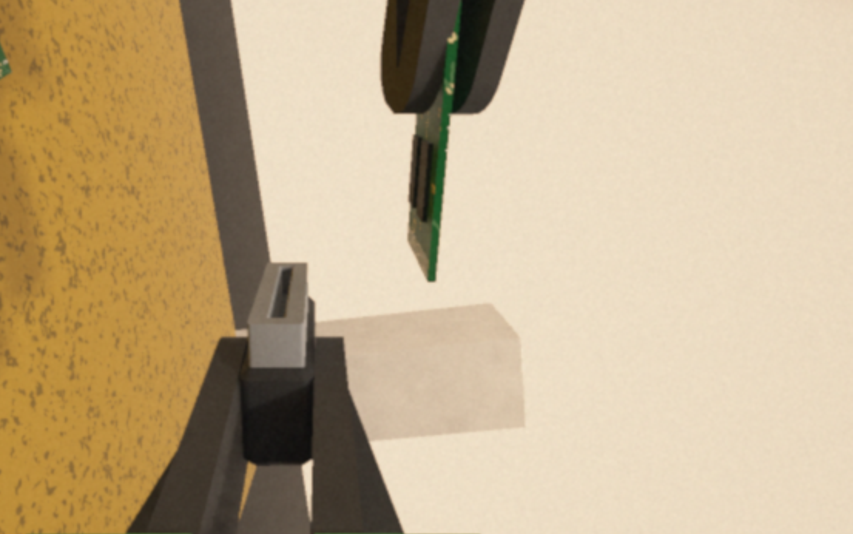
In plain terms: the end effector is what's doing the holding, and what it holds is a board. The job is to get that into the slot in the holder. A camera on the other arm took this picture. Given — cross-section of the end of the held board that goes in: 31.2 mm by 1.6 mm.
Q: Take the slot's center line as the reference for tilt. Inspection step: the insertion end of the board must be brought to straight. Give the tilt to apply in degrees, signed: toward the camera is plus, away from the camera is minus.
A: 2°

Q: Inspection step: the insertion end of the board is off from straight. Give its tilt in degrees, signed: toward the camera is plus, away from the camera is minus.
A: -2°

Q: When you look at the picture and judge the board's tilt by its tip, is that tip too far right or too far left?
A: The tip is too far left.

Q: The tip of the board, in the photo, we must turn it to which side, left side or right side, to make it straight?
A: right

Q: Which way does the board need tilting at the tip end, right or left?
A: Right

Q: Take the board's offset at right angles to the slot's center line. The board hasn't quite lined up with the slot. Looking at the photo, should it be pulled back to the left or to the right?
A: It should be pulled back to the left.

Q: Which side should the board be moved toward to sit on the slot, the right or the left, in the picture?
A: left

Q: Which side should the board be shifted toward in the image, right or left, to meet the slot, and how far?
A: Left, 26 mm

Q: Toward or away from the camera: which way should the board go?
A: Toward the camera

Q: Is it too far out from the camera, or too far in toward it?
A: Too far out from the camera, 20 mm.
